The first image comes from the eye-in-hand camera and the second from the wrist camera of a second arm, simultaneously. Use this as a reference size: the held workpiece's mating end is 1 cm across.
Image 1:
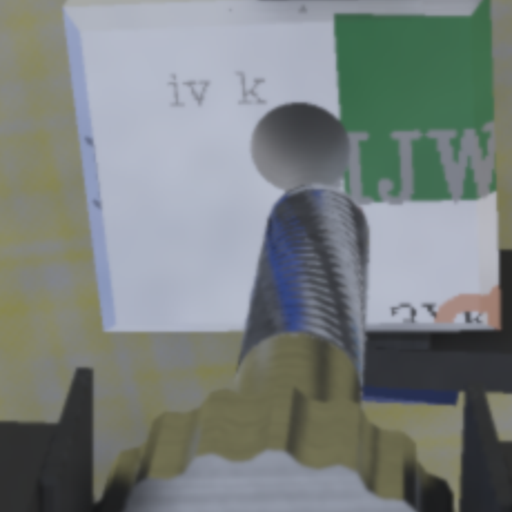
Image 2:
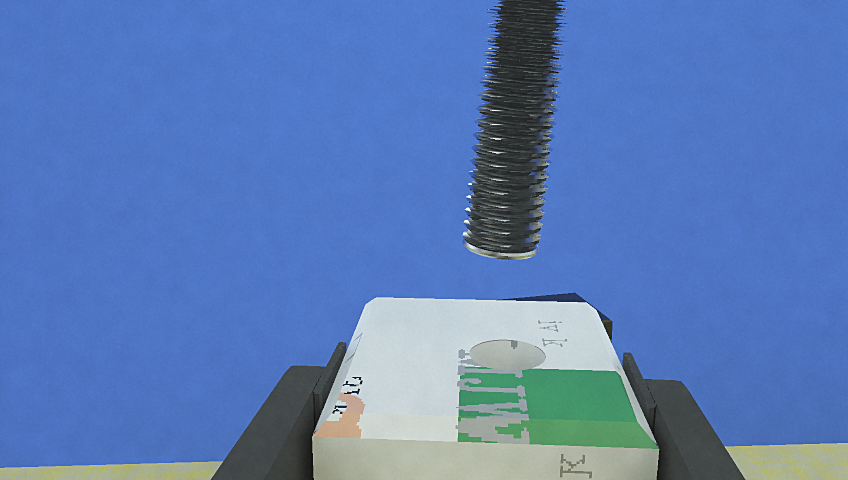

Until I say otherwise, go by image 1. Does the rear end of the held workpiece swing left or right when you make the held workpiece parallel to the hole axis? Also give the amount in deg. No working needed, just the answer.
left, 1°
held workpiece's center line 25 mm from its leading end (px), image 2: (524, 44)
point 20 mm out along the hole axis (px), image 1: (282, 236)
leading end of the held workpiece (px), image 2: (500, 248)
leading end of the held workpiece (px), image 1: (317, 230)
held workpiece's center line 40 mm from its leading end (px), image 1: (291, 438)
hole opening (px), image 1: (300, 148)
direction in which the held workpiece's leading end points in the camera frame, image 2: [-0.09, 0.95, 0.29]
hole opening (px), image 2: (507, 354)
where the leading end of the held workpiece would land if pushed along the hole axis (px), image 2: (496, 362)
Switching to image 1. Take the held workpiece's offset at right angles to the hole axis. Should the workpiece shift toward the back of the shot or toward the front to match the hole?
Toward the front
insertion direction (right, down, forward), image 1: [0.17, -0.37, 0.91]
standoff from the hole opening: 15.8 mm
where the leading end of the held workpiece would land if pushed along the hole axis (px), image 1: (328, 161)
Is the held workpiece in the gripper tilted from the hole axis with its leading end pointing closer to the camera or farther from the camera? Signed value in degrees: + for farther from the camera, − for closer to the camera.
5
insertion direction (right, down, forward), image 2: [0.00, 0.97, 0.26]
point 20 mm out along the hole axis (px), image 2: (512, 210)
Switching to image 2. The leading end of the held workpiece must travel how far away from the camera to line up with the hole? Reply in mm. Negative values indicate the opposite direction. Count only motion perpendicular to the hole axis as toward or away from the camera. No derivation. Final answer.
2.9
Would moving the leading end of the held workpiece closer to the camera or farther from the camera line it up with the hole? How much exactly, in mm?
farther, 2.9 mm
